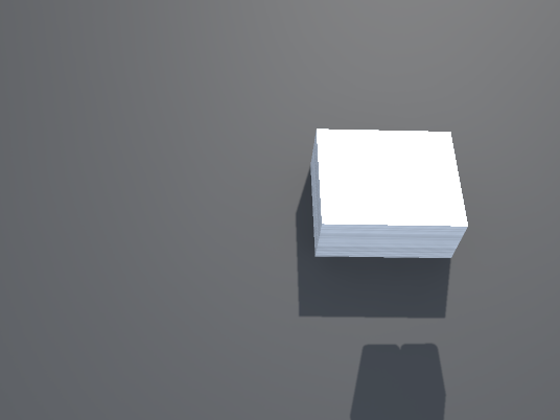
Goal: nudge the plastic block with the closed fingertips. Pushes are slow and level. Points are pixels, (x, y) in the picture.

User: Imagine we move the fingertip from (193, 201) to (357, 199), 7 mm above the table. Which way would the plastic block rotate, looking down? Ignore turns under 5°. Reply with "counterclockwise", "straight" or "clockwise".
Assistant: straight

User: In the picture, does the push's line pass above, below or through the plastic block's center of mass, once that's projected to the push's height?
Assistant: Through it
